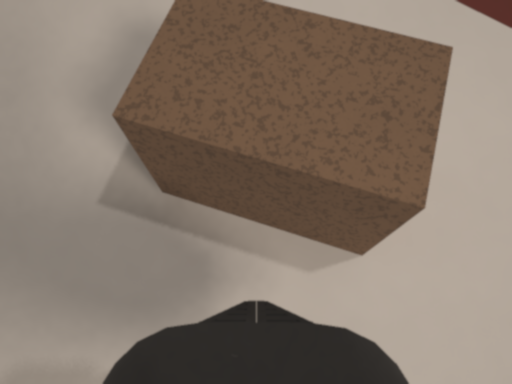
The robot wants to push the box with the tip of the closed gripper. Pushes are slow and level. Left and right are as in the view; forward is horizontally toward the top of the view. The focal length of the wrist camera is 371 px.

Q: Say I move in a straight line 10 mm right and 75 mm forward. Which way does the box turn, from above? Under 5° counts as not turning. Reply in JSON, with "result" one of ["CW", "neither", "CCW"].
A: {"result": "neither"}

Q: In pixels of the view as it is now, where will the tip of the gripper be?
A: (278, 139)

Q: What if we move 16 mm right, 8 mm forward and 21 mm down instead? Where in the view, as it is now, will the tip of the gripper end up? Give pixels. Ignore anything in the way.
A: (293, 300)

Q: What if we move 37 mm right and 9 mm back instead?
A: (357, 345)

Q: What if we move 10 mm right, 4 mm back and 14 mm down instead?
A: (282, 330)
